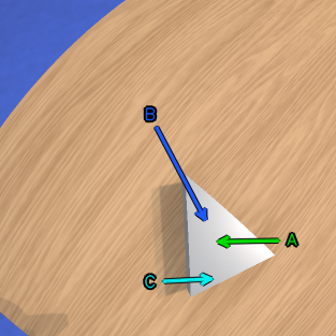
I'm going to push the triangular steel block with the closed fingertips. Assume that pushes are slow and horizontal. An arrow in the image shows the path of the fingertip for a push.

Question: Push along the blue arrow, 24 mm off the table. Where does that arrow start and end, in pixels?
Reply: From (156, 127) to (204, 219)

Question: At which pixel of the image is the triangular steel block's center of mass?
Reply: (214, 241)

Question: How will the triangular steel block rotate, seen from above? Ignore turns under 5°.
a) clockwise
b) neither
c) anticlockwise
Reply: b
